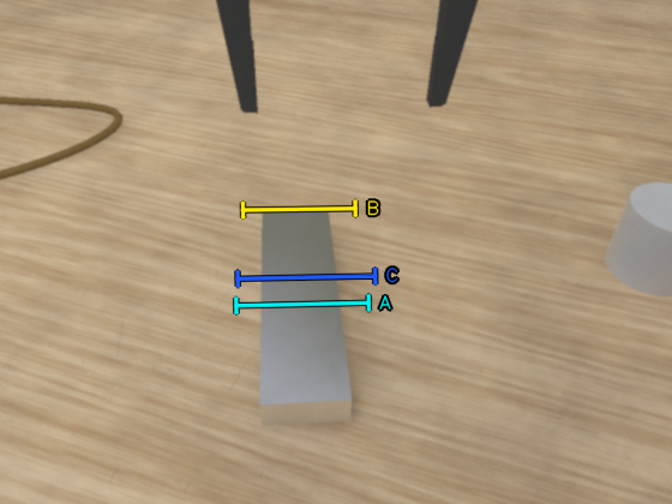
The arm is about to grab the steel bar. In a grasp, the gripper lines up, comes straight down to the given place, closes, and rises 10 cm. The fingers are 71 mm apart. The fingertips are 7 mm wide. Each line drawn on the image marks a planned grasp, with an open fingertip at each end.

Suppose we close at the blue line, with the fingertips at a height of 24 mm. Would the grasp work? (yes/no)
no
